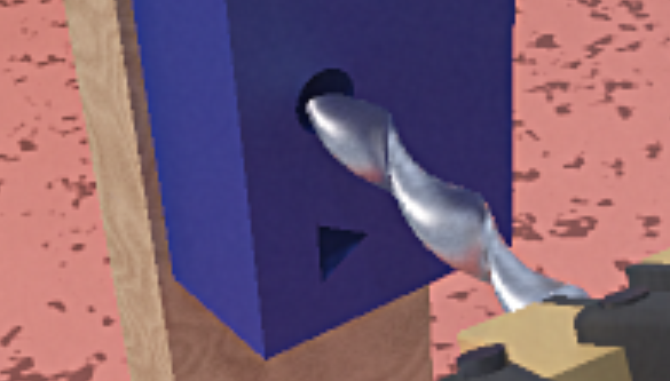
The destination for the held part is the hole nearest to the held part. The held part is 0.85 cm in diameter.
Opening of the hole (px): (325, 101)
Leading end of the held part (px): (334, 108)
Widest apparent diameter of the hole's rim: 71 px
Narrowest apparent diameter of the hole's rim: 51 px
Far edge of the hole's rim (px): (346, 116)
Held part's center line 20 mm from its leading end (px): (418, 187)
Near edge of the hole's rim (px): (303, 86)
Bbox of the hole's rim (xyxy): [296, 68, 353, 134]
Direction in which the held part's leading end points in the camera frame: [-0.53, -0.61, 0.60]
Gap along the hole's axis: 2 mm
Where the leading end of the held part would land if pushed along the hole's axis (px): (325, 101)
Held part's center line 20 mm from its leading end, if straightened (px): (431, 177)

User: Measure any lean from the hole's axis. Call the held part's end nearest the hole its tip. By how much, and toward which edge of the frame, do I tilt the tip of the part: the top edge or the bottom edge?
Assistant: 5° toward the bottom edge

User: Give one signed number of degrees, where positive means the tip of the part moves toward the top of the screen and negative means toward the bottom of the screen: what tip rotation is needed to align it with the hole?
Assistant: -5
